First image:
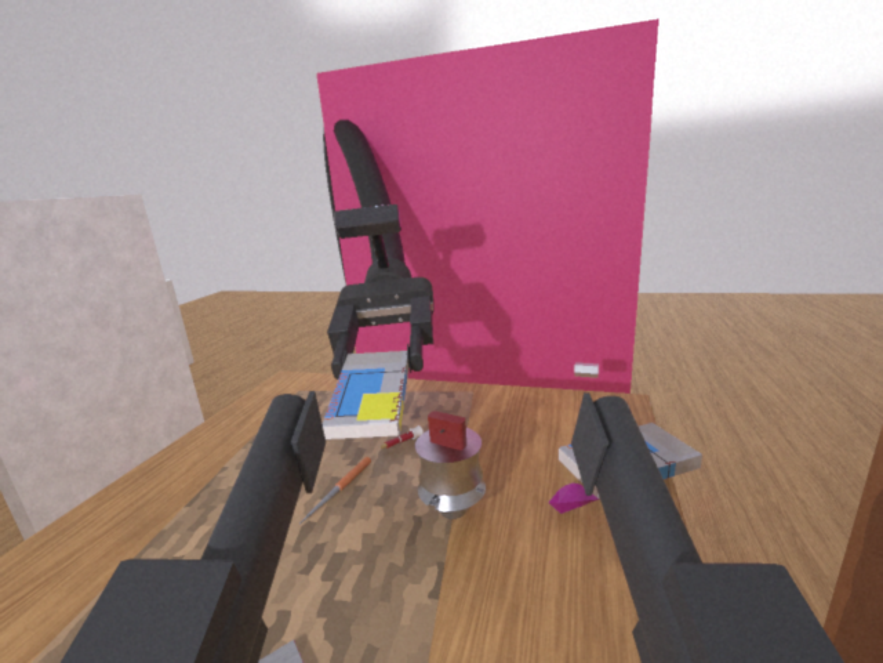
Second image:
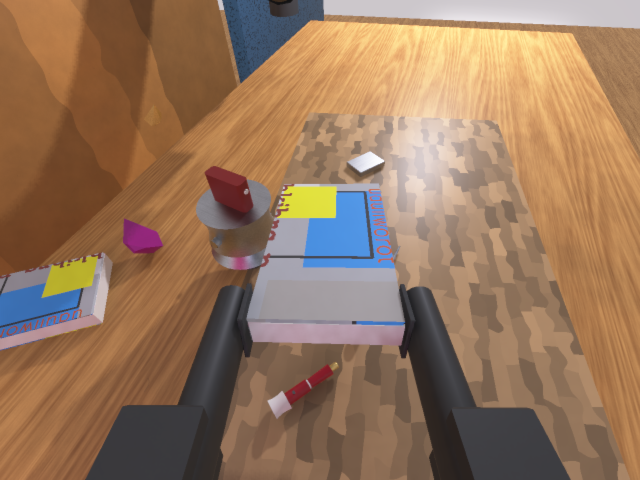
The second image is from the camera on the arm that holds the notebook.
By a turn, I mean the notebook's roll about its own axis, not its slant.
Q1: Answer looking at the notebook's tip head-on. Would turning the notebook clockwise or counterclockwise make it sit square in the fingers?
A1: counterclockwise
